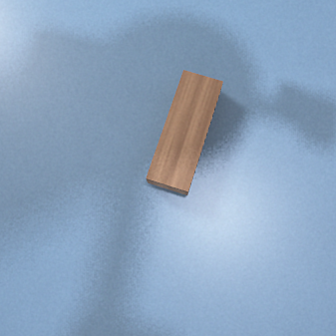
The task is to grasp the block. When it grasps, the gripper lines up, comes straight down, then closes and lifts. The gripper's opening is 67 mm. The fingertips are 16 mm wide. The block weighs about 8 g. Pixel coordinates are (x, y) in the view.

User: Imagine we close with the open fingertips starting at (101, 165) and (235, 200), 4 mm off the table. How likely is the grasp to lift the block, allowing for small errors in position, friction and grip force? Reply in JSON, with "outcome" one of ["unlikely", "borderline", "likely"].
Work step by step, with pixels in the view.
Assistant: Way in: clear.
The fingers overlap it by 7 mm from their tips.
Width at the pads: 20 mm
Once gripped, the pads press on it head-on.
Weight: about 8 g
Center of mass: (185, 132), 25 mm horizontally from the middle of where it's gripped
The pads can hold that.
Answer: {"outcome": "likely"}
